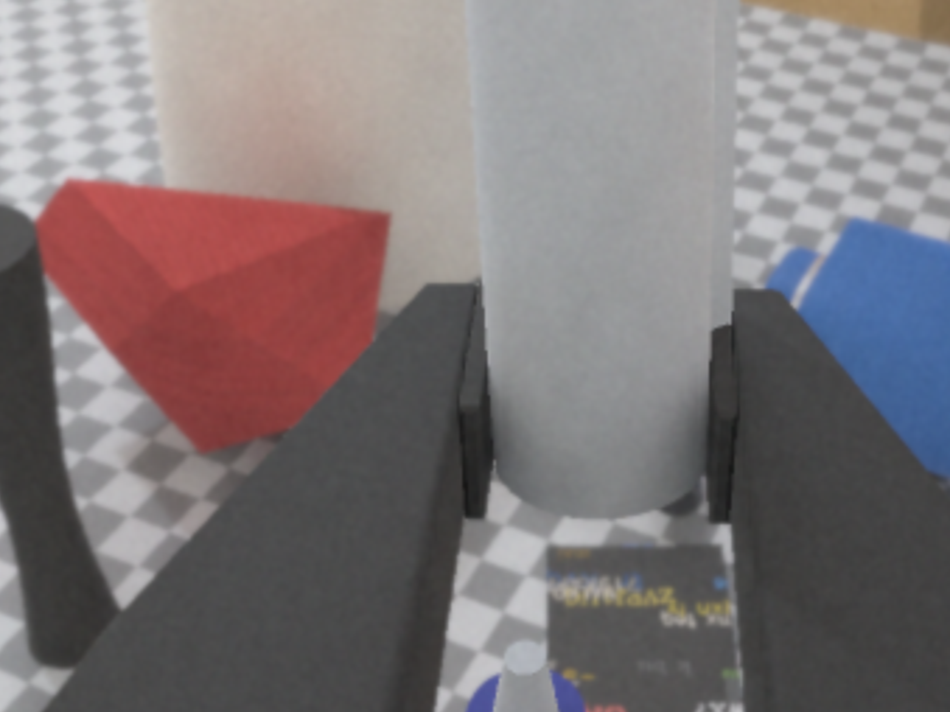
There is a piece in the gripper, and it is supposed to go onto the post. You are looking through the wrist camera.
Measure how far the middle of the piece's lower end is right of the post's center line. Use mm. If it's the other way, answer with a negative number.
+6.2
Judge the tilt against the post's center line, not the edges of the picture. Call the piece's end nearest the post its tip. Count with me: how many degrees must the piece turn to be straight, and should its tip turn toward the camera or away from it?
10 degrees, away from the camera.
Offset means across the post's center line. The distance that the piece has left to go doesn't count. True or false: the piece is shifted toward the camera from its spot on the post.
False
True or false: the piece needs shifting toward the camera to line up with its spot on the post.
True
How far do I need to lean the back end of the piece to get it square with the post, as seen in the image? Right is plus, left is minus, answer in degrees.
2°
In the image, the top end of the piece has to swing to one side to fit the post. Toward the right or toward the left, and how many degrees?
Toward the right, 2°
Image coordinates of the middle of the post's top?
(524, 657)
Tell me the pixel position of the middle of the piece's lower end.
(601, 457)
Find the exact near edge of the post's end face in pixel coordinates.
(524, 674)
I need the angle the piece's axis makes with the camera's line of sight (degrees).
56
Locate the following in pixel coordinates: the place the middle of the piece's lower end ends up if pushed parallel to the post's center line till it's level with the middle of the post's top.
(595, 628)
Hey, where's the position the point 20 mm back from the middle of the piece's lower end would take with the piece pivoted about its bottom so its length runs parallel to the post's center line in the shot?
(607, 255)
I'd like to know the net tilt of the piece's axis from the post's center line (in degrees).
10
